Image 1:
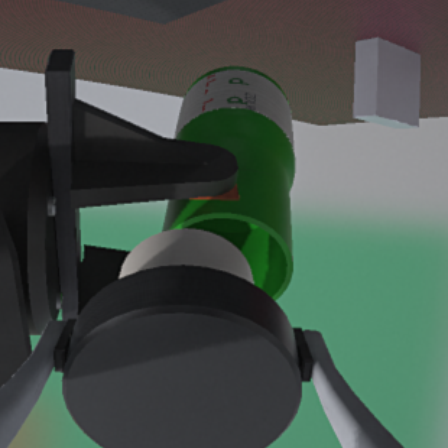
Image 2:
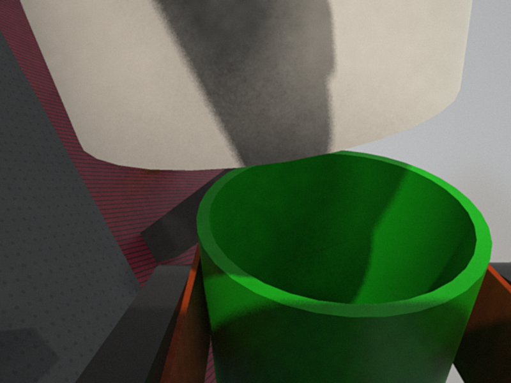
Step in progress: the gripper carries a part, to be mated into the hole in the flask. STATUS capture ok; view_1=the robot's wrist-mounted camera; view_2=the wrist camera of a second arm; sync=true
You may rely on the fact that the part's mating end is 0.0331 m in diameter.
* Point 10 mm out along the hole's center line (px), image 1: [222, 294]
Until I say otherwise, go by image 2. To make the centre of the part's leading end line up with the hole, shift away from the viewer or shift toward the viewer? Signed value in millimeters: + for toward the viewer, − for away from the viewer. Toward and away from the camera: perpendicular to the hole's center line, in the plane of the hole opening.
-10.4
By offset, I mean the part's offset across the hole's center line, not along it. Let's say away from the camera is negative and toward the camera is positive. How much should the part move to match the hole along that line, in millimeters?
-10.4 mm
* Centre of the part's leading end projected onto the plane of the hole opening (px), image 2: [265, 255]
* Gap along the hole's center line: 18.4 mm
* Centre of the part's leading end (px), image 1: [186, 285]
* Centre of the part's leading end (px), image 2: [262, 94]
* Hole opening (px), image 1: [224, 268]
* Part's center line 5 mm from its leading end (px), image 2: [254, 35]
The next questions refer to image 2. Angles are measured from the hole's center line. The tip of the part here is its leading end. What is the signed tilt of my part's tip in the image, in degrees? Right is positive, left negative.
7°
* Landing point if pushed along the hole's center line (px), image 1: [193, 236]
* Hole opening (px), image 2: [335, 208]
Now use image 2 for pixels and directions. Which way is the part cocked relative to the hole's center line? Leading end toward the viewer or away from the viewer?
Toward
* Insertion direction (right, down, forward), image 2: [0.02, 0.86, 0.52]
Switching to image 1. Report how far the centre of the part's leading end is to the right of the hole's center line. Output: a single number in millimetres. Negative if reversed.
-9.1
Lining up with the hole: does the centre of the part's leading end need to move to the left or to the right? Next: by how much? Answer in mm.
Right, 9.1 mm
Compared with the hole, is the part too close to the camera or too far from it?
Too close
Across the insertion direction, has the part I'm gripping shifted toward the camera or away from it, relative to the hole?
It has shifted toward the camera.
